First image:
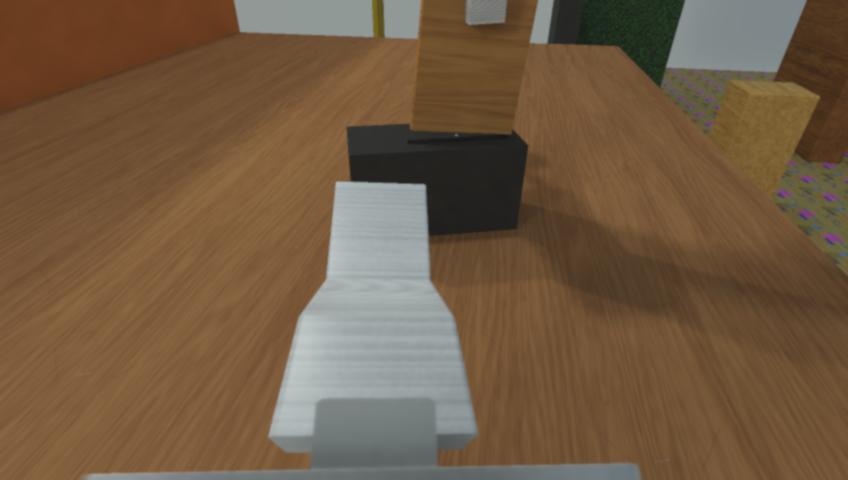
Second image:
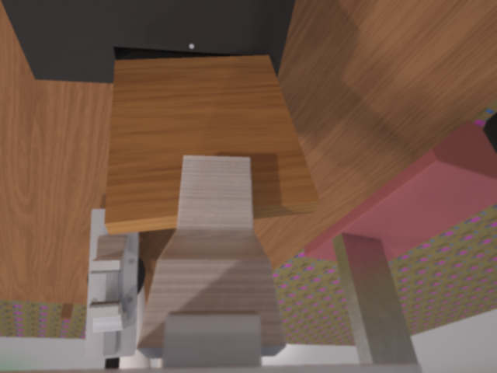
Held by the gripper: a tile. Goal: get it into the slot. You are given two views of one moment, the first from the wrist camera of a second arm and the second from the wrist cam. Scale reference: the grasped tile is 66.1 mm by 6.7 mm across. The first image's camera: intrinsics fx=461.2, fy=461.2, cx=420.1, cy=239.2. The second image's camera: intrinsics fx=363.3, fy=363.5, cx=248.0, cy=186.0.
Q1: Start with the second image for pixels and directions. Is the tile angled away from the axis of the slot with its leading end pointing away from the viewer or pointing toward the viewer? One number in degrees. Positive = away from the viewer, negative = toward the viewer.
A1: 2

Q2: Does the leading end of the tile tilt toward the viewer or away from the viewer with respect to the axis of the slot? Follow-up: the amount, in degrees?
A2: away, 2 degrees

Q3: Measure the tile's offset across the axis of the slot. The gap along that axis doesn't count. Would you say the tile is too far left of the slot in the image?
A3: No

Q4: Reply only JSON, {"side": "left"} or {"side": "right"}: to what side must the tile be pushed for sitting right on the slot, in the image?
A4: {"side": "left"}

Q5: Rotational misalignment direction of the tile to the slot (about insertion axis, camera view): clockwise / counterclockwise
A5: counterclockwise

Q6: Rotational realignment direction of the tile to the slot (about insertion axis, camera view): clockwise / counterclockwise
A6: clockwise

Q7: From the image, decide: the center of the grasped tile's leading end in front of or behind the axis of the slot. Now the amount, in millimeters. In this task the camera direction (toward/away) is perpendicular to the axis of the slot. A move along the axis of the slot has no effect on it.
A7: in front, 1.1 mm

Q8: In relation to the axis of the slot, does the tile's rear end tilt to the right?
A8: yes

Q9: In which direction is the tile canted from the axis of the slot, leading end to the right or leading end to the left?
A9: left

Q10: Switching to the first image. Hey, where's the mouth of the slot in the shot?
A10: (458,139)

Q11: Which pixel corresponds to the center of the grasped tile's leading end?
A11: (461,131)

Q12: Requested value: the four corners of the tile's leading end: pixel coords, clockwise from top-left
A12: (409,127), (507,131), (511,134), (411,130)

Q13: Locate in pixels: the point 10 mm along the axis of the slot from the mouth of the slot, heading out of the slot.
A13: (459,124)

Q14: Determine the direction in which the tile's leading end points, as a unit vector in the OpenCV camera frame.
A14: [-0.10, 0.86, 0.50]

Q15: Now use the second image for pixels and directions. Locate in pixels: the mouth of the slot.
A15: (191,58)

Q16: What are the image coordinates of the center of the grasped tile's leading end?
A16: (194,64)

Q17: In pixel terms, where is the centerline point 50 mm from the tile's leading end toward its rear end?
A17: (207,147)

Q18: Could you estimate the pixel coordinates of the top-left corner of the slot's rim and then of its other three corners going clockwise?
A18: (113,46), (265,56), (263,69), (116,60)

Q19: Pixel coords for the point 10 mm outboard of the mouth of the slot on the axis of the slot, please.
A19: (191,73)

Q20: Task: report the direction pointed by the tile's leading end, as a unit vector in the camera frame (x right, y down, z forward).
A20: [-0.17, -0.80, 0.58]

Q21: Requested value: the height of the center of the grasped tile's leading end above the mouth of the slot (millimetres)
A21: 5.0 mm

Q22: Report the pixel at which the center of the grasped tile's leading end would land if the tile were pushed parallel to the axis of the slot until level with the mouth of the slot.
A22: (195,57)

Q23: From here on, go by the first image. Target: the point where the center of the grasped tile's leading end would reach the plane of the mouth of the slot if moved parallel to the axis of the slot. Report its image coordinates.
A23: (460,138)
